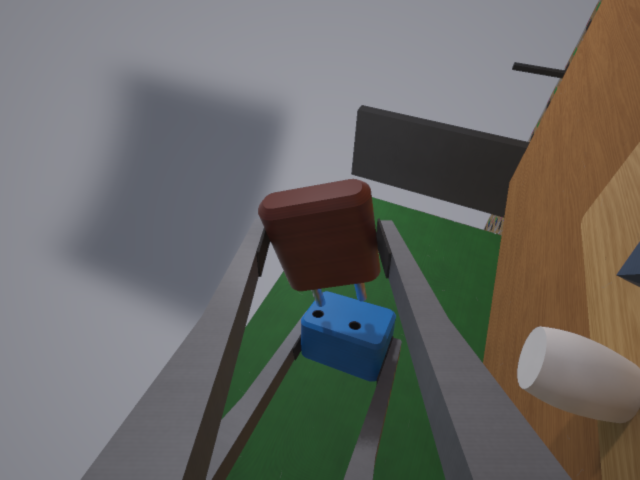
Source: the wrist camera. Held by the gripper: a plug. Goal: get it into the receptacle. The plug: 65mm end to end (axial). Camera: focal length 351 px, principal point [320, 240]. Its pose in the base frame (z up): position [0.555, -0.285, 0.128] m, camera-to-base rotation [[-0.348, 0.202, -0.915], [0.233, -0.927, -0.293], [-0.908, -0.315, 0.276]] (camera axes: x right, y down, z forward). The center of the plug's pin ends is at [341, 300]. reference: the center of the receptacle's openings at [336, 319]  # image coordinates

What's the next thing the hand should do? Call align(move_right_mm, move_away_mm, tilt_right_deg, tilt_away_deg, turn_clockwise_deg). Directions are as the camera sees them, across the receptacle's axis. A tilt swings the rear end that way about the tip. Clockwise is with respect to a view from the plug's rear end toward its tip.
align(-2.1, 0.6, 10, 19, 25)
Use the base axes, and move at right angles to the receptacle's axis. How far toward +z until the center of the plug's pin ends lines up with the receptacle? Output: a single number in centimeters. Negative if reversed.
0.22
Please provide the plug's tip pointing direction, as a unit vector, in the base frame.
[-0.59, -0.78, -0.19]
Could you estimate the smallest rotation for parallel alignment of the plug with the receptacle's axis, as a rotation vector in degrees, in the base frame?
[-5, -2, 21]
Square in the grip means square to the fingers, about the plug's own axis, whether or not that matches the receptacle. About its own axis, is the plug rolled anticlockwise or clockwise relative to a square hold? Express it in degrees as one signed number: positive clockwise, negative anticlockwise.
-2
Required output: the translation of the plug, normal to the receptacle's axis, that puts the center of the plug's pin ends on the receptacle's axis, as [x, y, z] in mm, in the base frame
[0.0, -0.3, 2.2]
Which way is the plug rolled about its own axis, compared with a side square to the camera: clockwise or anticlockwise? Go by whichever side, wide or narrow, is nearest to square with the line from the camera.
Clockwise
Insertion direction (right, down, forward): [-0.01, 0.88, 0.48]
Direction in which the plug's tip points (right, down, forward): [0.20, 0.67, 0.72]
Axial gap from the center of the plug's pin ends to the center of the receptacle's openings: 1.20 cm
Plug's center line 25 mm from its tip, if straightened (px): [344, 254]
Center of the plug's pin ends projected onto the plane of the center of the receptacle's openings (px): [340, 320]
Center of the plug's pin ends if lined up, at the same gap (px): [337, 299]
